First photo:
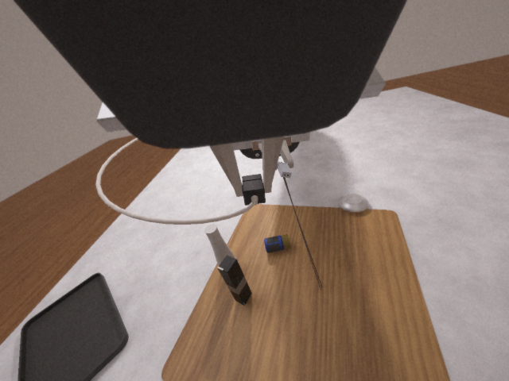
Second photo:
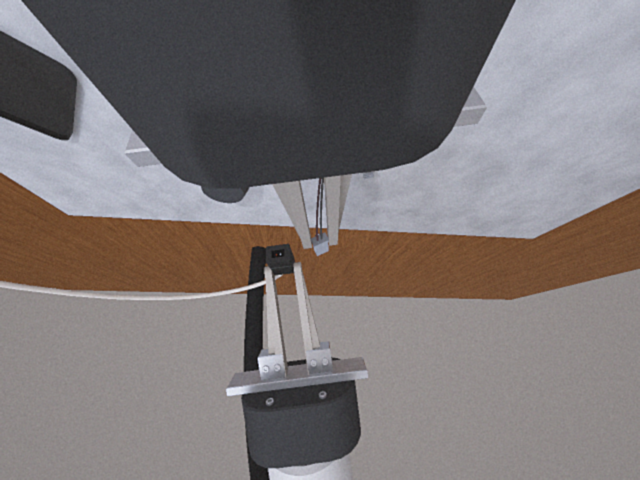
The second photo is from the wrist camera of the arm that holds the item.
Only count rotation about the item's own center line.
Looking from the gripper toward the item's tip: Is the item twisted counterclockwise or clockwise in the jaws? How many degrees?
counterclockwise, 17.8 deg

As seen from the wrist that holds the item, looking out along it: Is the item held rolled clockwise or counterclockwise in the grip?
counterclockwise

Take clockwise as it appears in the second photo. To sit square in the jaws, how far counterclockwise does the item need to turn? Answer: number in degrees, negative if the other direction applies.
-17.8
